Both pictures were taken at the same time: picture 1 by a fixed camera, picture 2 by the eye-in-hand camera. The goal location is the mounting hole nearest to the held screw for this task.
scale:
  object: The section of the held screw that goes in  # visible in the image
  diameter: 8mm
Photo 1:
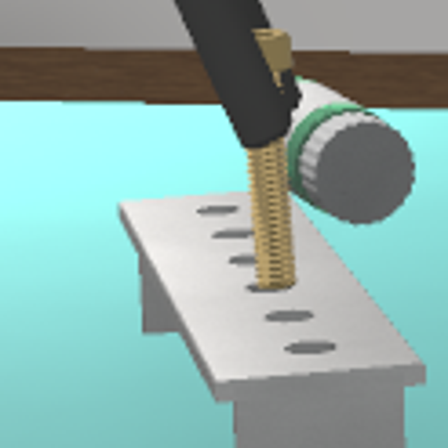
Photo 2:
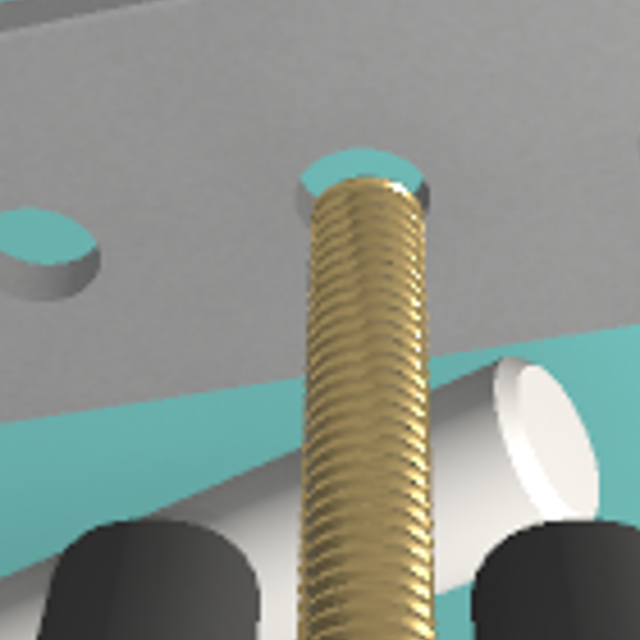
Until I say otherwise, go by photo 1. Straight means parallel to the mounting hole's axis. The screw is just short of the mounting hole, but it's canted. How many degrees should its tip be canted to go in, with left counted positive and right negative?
+2°
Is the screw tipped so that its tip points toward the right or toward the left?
Its tip points toward the right.
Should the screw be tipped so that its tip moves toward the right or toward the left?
Its tip should move toward the left.
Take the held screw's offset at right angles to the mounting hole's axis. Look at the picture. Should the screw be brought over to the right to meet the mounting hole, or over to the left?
left
